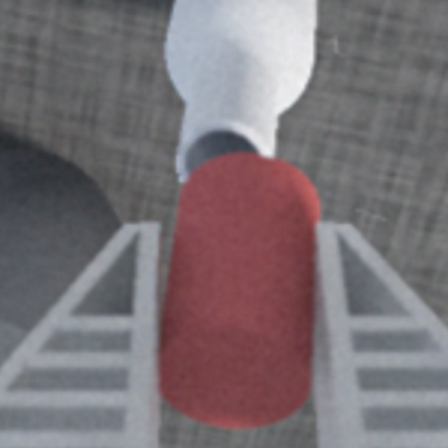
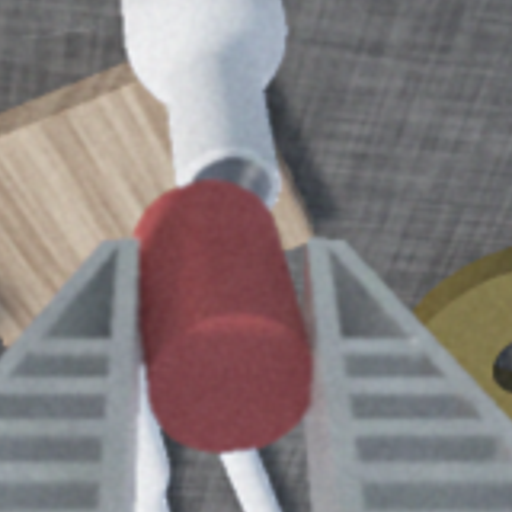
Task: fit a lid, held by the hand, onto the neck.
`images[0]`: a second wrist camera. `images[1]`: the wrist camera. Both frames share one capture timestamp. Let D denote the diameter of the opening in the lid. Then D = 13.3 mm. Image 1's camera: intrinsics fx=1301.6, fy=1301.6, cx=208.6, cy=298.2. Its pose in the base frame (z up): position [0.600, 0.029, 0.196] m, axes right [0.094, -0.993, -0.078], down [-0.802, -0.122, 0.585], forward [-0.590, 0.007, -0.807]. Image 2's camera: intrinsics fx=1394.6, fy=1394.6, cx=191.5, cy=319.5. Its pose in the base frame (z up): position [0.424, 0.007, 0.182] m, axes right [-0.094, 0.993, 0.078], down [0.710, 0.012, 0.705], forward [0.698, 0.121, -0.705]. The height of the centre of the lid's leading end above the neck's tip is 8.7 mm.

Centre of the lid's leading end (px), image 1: (249, 204)
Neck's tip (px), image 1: (224, 164)
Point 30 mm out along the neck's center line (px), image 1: (203, 315)
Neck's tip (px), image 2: (229, 190)
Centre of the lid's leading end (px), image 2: (205, 243)
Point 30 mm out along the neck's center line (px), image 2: (259, 389)
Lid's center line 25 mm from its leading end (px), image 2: (231, 382)
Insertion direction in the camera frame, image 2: [-0.08, -0.70, 0.71]
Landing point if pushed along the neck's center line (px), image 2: (198, 191)
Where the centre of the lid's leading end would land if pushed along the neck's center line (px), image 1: (253, 165)
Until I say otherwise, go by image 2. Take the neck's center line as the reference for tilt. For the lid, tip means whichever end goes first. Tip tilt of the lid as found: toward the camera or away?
As found, the tip is tilted 11° away from the camera.
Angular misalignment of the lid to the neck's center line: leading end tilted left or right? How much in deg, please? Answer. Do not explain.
Left, 2 degrees
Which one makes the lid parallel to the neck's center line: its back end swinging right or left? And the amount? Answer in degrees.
Left, 2 degrees
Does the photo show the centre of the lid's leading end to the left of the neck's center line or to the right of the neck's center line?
Left
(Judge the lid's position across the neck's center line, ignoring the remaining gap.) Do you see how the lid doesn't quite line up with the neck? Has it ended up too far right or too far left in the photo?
It's ended up too far left.
